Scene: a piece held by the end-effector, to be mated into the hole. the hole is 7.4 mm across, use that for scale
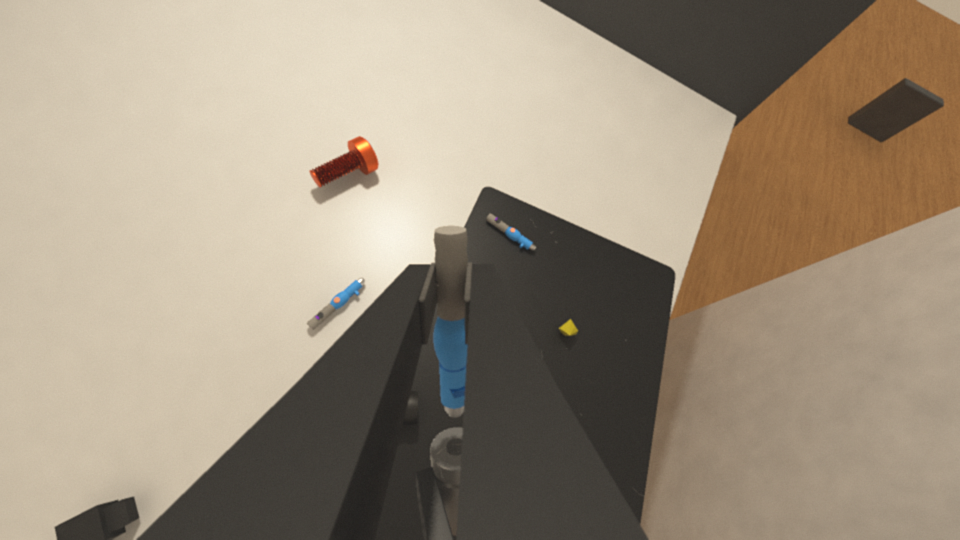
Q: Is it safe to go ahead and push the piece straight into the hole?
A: Yes. It's lined up and straight, so push it straight in.
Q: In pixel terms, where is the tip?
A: [455, 412]
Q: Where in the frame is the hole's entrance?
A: [456, 446]
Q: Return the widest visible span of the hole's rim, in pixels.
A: 21 px
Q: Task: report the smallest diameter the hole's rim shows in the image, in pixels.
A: 17 px
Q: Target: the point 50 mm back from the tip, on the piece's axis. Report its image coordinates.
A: [451, 274]
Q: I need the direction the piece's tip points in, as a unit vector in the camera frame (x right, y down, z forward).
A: [0.00, 0.93, 0.37]
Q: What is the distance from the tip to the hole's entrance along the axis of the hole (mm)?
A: 15.4 mm
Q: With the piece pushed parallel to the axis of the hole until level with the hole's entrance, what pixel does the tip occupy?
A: [456, 446]
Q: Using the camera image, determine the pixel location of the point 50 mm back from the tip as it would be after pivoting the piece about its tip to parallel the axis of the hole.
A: [450, 274]
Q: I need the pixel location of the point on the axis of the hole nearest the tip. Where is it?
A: [455, 412]
